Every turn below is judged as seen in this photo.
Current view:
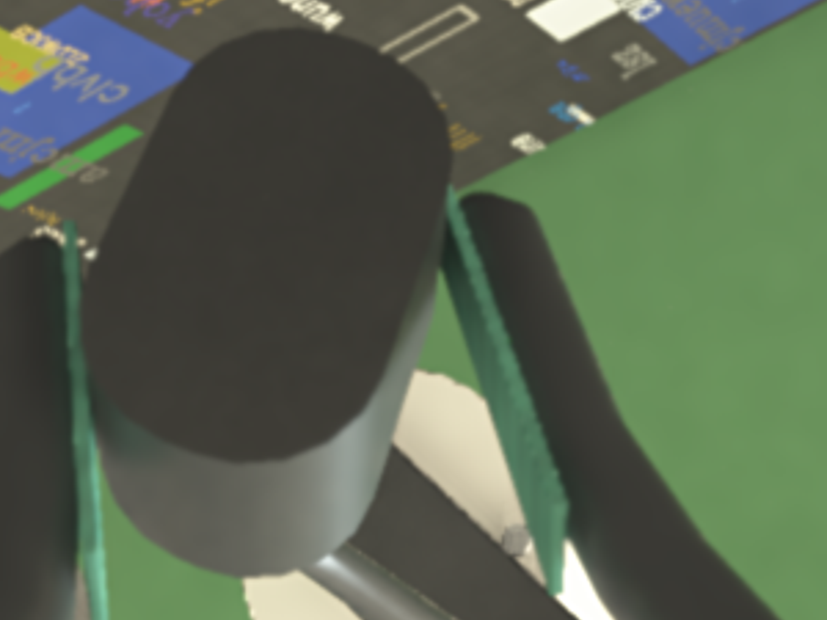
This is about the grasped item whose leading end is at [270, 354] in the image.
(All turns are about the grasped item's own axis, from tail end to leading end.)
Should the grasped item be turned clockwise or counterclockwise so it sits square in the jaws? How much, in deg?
Counterclockwise, 28.6°
